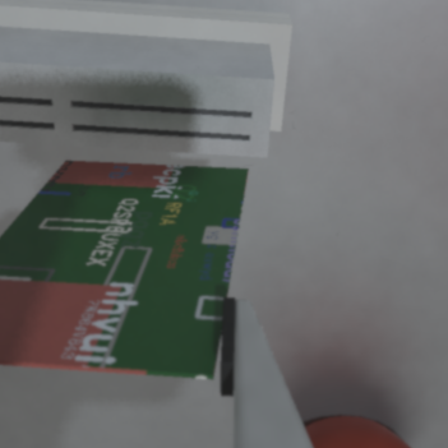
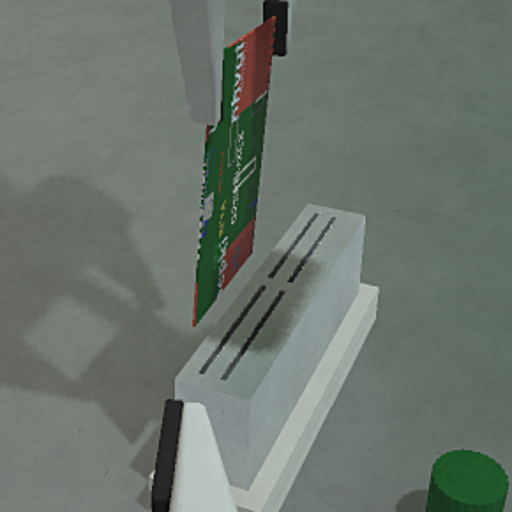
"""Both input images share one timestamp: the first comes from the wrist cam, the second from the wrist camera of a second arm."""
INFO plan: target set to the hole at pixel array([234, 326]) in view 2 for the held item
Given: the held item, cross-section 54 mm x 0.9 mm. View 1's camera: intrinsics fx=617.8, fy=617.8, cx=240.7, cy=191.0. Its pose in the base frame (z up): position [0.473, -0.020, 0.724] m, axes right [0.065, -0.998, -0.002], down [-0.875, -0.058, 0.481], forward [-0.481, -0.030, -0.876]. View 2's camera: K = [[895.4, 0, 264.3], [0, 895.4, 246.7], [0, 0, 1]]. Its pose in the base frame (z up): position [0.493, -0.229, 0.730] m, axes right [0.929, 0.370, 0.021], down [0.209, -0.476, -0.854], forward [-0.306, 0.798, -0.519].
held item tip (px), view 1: (156, 165)
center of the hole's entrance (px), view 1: (161, 133)
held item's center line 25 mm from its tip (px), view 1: (137, 203)
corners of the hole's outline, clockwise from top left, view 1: (74, 125), (247, 135), (247, 140), (75, 130)
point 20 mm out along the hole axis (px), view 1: (153, 161)
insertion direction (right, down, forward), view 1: [0.00, -0.48, 0.88]
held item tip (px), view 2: (224, 287)
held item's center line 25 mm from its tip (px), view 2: (230, 221)
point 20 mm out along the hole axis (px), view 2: (234, 277)
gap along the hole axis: 15.3 mm
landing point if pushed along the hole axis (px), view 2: (224, 324)
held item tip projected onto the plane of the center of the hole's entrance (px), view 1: (162, 143)
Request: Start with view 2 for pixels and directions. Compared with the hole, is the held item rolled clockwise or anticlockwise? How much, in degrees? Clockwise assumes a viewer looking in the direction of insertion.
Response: anticlockwise, 3 degrees
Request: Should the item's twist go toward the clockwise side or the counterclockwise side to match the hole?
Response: clockwise
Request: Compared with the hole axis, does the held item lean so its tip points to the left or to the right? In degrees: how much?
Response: left, 4 degrees
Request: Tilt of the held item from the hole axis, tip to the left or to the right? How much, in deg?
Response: left, 4 degrees
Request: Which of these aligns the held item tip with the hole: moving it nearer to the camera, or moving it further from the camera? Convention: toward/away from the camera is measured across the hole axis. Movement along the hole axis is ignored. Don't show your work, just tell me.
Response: nearer
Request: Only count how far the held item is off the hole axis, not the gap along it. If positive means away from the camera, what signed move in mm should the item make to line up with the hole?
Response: -1.2 mm
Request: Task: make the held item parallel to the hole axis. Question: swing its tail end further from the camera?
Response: no
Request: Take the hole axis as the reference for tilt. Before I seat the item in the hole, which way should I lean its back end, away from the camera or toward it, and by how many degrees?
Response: Toward the camera, by 3 degrees.
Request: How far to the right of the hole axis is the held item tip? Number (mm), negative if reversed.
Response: -3.5
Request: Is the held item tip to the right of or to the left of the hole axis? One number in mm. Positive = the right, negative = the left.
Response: -3.5
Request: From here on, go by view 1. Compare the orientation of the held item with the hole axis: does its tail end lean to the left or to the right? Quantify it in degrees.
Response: left, 5 degrees
